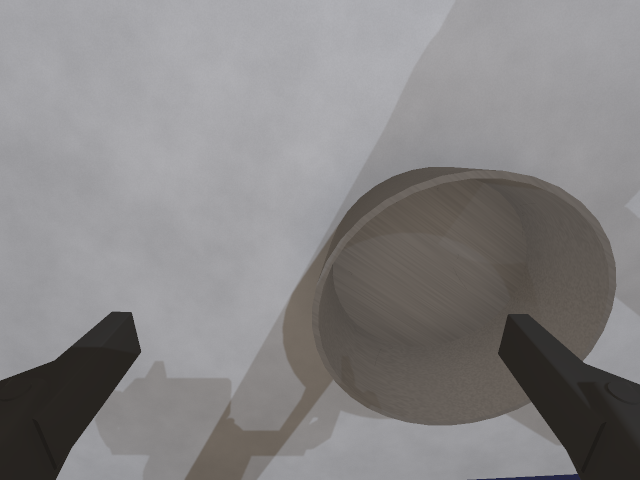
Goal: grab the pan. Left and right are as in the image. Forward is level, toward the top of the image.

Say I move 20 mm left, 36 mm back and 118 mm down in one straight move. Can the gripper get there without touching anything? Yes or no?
Yes

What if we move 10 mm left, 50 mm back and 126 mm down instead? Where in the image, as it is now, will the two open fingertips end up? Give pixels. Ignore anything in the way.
[232, 275] and [378, 275]

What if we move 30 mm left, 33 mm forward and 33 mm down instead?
[72, 180] and [377, 181]
